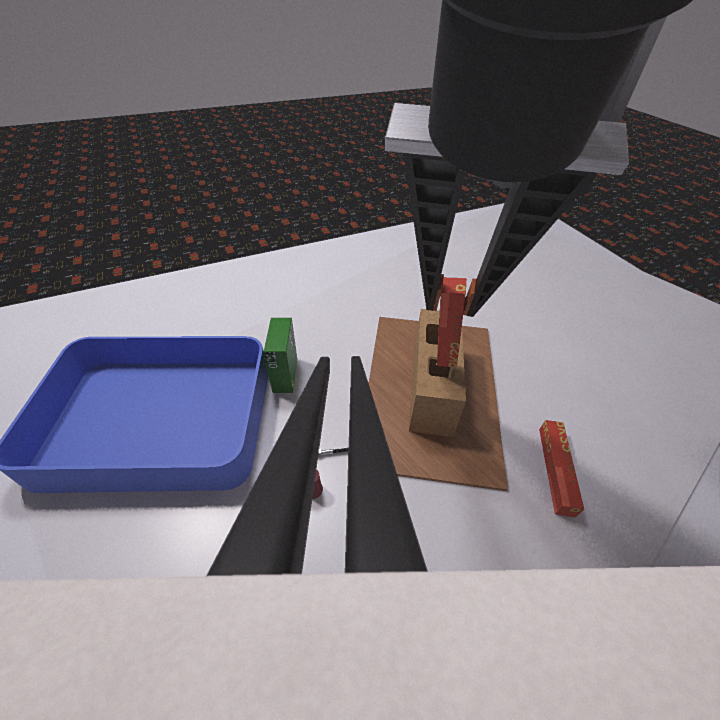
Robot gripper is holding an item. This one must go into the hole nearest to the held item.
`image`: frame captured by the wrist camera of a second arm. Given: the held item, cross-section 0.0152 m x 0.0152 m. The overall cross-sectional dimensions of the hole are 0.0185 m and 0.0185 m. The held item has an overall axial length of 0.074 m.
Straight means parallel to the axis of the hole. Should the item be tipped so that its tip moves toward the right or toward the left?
Its tip should move toward the left.
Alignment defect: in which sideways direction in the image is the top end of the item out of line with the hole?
Left
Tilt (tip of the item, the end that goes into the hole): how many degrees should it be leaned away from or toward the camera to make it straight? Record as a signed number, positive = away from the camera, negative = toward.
-6°
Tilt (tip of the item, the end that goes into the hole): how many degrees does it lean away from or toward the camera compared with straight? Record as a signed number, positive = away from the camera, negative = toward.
6°
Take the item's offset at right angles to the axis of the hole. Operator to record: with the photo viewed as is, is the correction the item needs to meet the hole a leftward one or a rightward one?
Leftward
